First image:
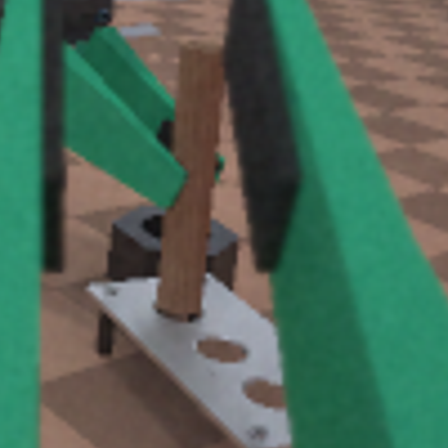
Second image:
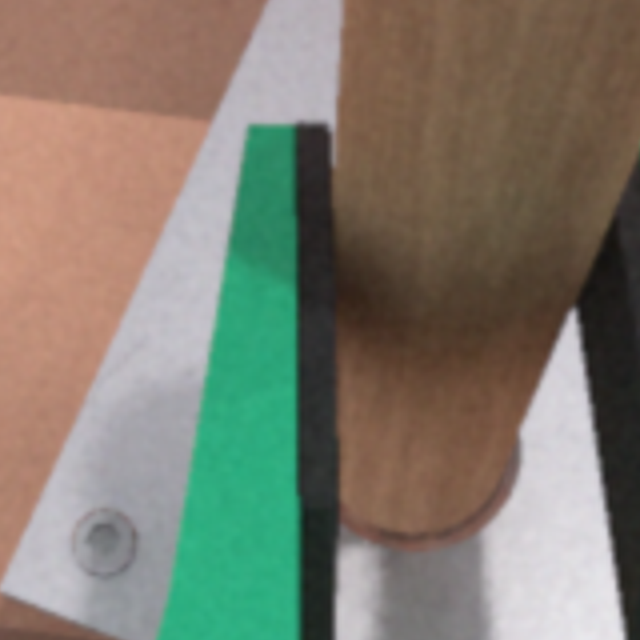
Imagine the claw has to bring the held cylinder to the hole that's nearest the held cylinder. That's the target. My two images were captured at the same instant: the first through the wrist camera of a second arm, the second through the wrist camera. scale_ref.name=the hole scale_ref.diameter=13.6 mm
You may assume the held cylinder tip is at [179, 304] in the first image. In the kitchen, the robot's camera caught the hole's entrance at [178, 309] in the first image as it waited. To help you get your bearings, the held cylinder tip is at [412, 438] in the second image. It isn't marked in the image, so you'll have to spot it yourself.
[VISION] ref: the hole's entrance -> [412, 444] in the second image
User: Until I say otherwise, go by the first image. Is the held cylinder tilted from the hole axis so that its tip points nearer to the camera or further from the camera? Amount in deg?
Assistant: Nearer, 1°
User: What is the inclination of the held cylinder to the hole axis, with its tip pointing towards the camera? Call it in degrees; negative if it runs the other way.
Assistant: 1
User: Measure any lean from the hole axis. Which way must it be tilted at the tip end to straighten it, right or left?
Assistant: left
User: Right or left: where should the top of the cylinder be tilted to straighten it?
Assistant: right
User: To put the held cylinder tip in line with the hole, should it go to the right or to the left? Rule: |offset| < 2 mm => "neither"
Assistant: neither
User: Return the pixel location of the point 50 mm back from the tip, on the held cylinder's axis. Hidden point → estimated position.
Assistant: [195, 139]
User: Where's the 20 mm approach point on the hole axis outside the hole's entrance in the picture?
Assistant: [186, 245]
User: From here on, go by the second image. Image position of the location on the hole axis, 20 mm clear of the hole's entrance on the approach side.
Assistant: [434, 343]
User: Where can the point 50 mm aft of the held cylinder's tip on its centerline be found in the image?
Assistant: [483, 135]
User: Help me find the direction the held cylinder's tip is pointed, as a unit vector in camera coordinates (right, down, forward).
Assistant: [0.00, 0.39, 0.92]
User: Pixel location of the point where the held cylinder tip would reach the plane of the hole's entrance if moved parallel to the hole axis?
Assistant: [410, 445]
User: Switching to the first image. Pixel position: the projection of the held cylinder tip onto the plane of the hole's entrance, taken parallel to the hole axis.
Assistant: [178, 309]
